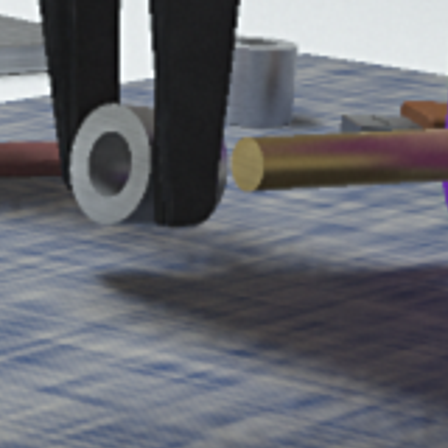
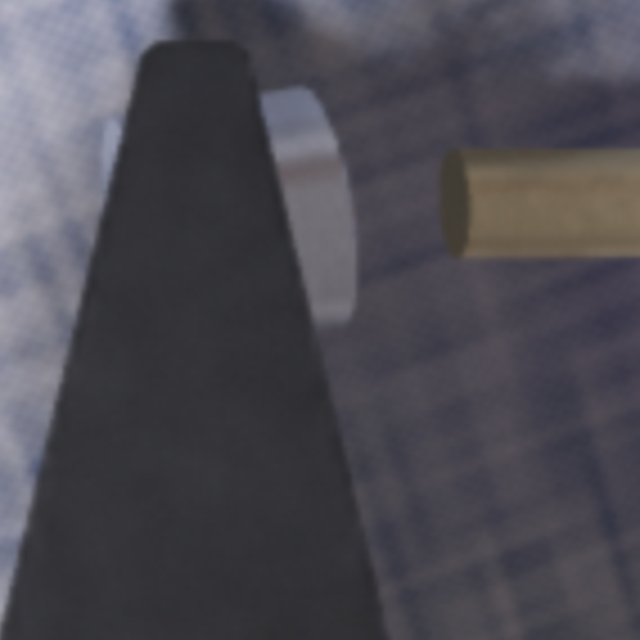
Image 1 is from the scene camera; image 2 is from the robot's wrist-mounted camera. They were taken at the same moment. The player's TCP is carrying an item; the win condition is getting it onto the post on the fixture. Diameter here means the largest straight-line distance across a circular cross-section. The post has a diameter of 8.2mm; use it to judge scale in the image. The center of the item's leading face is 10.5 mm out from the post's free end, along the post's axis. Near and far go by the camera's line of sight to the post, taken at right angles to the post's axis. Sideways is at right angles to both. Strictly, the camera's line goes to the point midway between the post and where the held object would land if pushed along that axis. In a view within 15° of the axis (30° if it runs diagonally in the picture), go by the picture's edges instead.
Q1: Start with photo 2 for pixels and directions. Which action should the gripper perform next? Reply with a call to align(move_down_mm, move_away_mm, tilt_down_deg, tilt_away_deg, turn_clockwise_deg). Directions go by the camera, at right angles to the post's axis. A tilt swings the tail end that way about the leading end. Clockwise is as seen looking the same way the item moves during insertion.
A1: align(0.1, -0.4, -9, 2, 0)
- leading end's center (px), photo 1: (188,170)
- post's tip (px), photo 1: (247,164)
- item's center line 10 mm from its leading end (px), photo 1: (137,166)
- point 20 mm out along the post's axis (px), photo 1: (134,169)
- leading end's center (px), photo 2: (321,203)
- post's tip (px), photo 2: (454,203)
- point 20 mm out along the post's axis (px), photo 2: (201,204)
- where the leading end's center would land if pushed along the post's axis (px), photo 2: (452,202)
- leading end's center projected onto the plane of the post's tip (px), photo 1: (247,167)
